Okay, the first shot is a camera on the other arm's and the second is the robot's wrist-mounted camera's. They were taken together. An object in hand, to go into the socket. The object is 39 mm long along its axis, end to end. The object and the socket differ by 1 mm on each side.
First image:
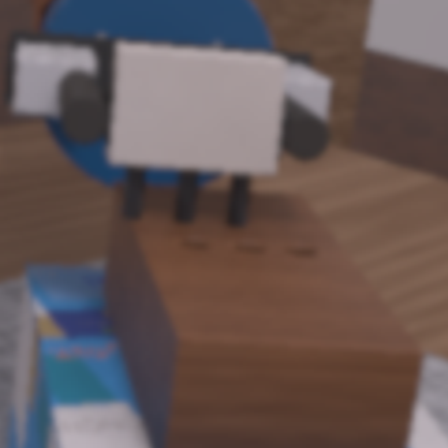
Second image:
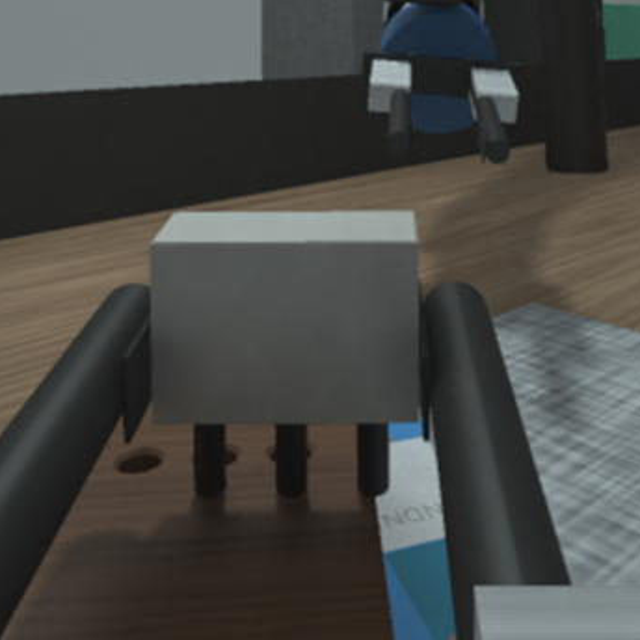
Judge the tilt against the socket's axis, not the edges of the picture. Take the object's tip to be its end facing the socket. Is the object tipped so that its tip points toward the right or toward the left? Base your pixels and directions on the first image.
Its tip points toward the right.
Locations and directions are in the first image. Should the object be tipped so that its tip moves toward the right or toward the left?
Its tip should move toward the left.
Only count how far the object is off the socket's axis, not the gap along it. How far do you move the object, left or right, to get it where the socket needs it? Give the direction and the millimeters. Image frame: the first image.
14.9 mm right
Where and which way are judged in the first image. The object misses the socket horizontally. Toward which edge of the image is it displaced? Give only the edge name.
left
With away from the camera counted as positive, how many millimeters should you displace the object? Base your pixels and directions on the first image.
-9.1 mm
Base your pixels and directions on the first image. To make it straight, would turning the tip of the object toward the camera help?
No
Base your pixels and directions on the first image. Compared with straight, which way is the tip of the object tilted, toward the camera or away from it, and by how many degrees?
Toward the camera, 7°
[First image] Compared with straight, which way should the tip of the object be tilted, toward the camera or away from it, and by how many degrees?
Away from the camera, 7°
